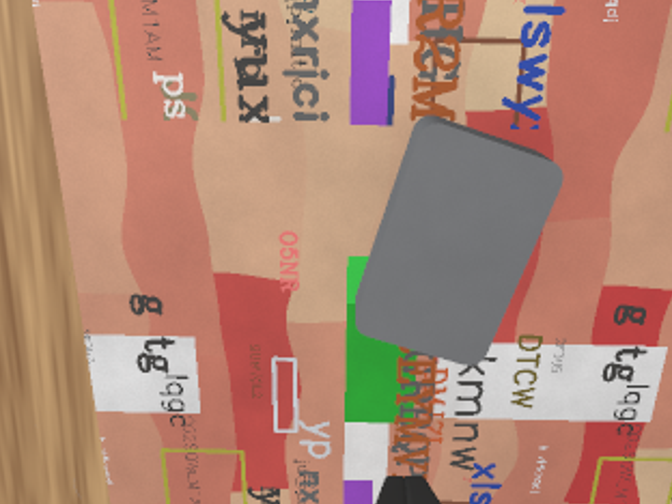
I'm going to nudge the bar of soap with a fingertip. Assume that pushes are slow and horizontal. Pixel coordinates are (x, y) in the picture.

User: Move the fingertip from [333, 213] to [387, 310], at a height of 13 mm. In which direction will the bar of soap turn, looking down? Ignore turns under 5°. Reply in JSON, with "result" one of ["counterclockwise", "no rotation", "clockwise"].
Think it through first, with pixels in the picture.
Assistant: In the picture, it goes mostly down.
The center of mass is at [450, 244].
The push's line passes left of the center of mass.
Pushing down, left of the center of mass, turns it counterclockwise.
Answer: {"result": "counterclockwise"}
